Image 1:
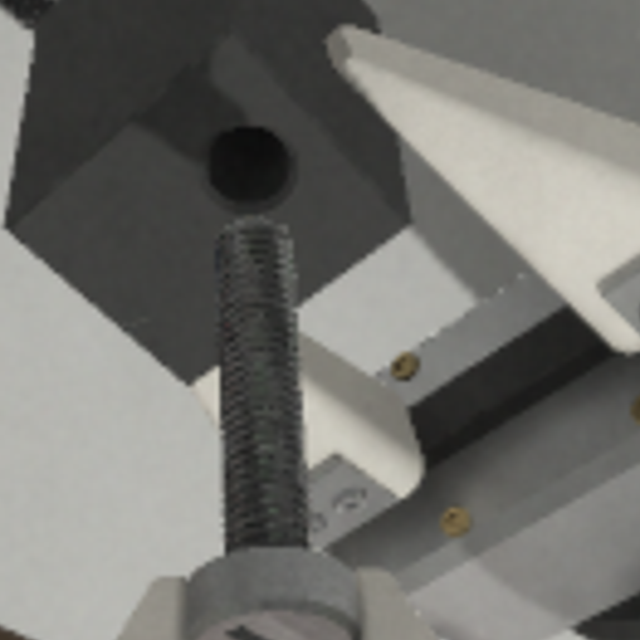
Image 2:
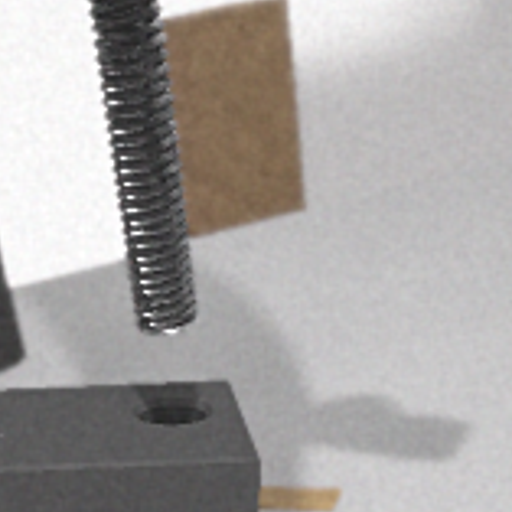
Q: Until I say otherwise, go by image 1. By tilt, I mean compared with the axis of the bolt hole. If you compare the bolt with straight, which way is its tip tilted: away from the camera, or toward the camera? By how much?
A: Toward the camera, 12.4 degrees
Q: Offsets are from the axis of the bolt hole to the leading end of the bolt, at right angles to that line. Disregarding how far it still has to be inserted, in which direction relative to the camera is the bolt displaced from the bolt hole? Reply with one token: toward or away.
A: away
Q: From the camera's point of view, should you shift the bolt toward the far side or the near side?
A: The near side
